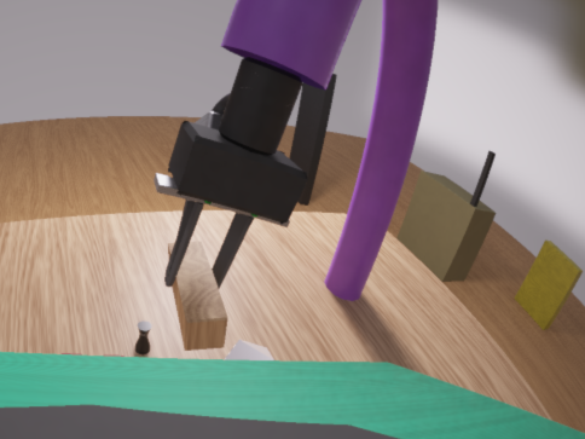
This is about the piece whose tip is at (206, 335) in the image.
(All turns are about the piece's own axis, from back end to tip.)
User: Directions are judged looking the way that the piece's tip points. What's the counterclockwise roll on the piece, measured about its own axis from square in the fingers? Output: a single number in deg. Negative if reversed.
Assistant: -18.2
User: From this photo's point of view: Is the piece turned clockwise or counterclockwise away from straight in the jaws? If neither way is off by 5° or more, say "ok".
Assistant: Counterclockwise
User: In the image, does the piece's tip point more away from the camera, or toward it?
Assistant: Toward
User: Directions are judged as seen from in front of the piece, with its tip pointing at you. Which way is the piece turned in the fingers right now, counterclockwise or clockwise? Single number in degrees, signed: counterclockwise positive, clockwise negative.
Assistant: +18.2
